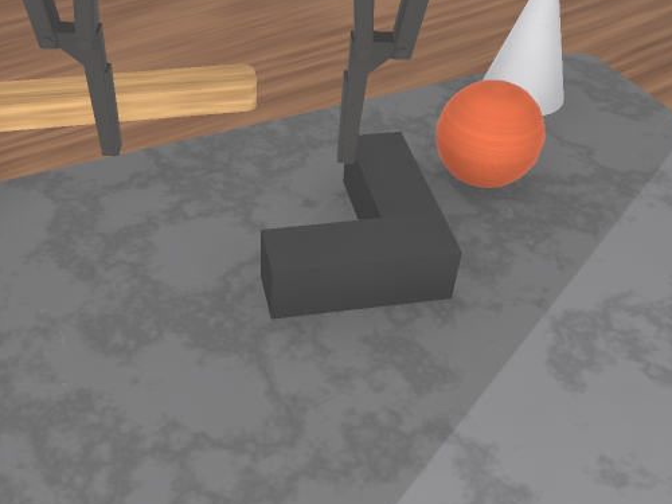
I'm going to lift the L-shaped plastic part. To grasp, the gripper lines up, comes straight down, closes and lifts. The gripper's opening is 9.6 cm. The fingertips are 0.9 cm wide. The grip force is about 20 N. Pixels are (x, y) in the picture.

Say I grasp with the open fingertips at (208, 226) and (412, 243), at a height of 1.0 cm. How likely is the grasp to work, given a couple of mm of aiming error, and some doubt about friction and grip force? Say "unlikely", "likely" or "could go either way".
unlikely
